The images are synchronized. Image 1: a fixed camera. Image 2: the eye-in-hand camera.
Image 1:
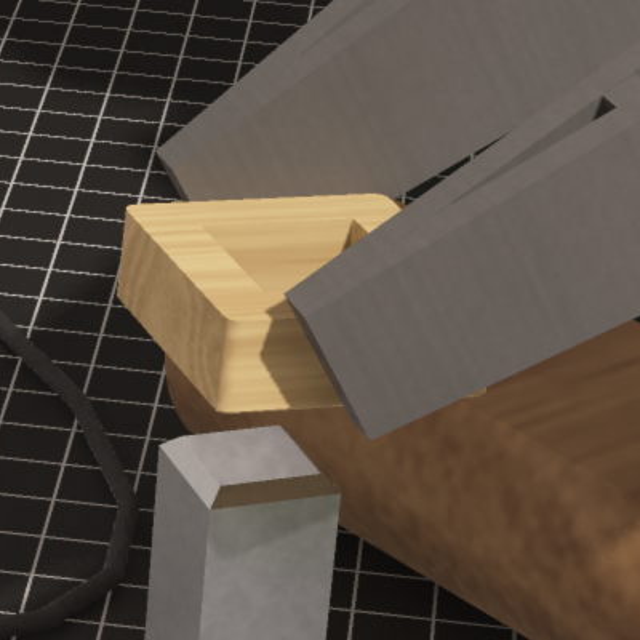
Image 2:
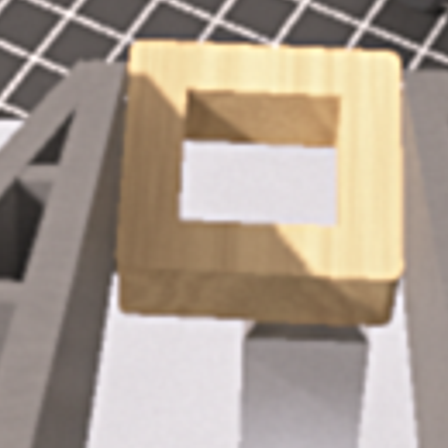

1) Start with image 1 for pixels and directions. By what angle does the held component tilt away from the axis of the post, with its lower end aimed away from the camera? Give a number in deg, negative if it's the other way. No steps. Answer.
-2
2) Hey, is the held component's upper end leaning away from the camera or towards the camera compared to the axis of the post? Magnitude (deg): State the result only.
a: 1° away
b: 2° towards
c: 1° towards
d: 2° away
d
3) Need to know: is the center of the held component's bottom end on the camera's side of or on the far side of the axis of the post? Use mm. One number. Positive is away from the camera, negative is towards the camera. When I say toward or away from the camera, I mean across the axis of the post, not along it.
-4.0
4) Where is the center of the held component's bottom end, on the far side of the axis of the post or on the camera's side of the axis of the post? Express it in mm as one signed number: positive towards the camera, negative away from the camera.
4.0
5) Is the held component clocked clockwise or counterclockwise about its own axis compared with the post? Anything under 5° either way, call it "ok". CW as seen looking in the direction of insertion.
ok
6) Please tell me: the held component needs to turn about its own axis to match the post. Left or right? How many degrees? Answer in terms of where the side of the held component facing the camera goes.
0°
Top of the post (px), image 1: [250, 454]
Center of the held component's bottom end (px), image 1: [298, 345]
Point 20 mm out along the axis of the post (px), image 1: [270, 237]
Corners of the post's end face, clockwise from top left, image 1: [181, 436], [279, 425], [320, 473], [220, 485]
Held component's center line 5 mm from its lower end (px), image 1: [305, 288]
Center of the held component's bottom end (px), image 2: [258, 208]
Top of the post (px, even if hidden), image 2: [307, 279]
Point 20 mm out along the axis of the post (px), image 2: [317, 146]
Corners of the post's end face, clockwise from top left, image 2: [260, 238], [356, 241], [356, 322], [257, 318]
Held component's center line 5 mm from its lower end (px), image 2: [260, 175]
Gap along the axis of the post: 12.5 mm
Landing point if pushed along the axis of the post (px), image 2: [254, 288]
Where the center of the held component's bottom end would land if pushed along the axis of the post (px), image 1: [285, 480]
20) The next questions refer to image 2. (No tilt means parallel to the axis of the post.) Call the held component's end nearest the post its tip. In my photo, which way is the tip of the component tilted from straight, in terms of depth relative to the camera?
Away from the camera
